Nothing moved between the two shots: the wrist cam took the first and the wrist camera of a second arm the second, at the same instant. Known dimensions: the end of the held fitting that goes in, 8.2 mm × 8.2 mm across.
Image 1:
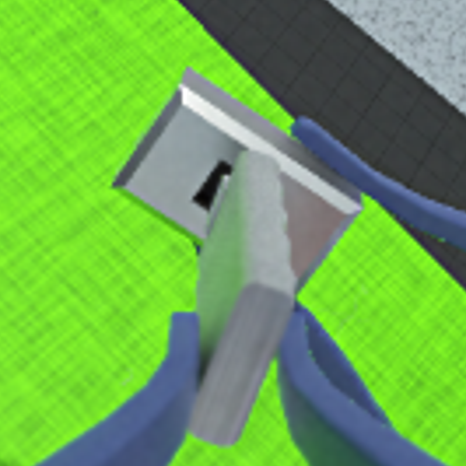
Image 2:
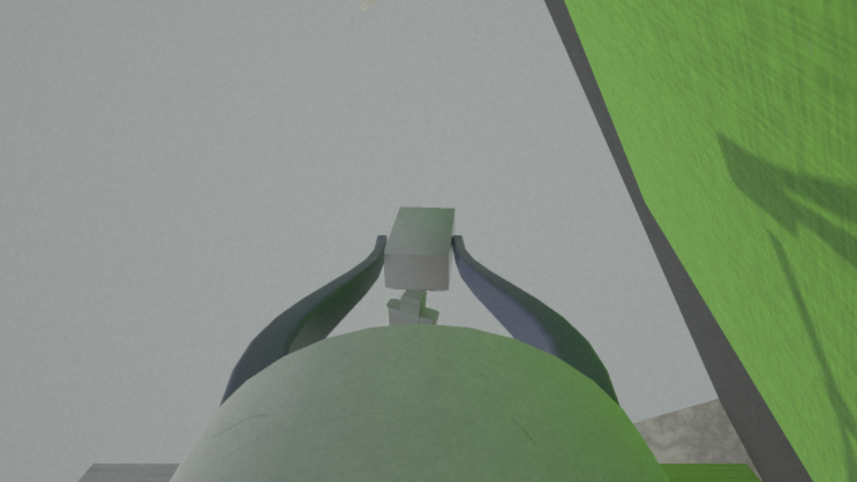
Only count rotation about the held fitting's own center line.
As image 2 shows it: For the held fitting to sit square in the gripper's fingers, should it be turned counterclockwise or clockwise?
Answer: Clockwise
